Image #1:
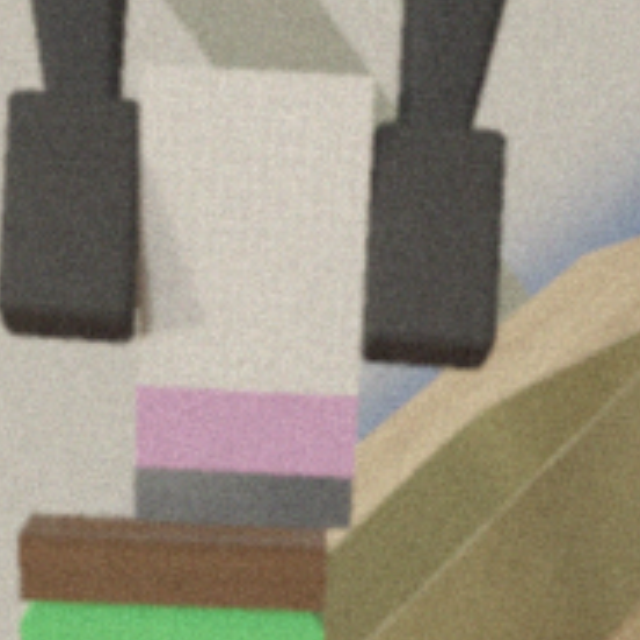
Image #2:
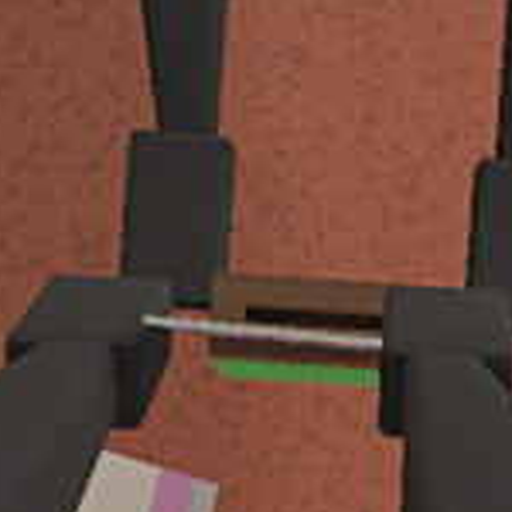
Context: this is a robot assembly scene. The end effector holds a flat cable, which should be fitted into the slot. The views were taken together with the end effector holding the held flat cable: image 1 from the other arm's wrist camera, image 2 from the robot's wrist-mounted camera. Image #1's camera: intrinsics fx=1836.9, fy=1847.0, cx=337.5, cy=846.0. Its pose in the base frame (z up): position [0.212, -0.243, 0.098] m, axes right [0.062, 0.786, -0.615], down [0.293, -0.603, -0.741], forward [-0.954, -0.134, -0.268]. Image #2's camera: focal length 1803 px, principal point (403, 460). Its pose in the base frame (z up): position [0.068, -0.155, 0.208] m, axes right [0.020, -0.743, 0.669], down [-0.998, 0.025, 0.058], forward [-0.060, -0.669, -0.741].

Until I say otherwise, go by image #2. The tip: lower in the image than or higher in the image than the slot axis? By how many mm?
1 mm lower
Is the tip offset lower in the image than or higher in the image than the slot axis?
lower
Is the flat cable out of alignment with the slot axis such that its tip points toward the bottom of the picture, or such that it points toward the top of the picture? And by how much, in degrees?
6° up
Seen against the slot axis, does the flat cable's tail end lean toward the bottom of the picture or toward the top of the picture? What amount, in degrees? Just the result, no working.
6° down
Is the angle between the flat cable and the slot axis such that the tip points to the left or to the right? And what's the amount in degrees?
1° right
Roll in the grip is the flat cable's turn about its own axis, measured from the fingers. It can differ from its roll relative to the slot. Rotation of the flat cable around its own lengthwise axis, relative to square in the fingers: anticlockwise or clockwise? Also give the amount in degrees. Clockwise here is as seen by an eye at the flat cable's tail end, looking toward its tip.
4° clockwise
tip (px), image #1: (242, 524)
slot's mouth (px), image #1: (176, 529)
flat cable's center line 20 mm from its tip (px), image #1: (252, 250)
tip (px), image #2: (283, 336)
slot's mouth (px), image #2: (342, 321)
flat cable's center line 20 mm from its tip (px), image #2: (271, 333)
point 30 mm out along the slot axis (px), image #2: (342, 268)
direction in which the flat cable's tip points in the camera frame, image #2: [-0.02, -0.06, 1.00]
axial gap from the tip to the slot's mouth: 0 mm
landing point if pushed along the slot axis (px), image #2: (283, 337)
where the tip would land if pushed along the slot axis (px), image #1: (242, 526)
